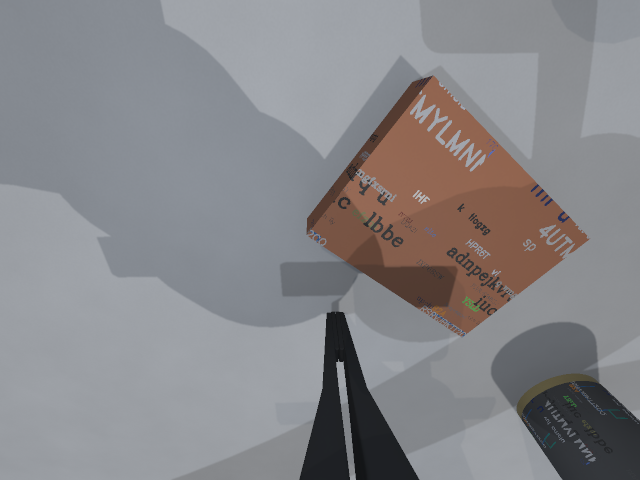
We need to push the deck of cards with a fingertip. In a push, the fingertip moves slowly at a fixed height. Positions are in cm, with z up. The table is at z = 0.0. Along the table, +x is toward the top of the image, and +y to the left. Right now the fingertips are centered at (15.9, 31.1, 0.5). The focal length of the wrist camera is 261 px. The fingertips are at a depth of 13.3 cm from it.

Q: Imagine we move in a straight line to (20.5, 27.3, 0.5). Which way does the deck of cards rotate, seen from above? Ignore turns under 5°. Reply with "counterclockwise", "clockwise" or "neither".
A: neither
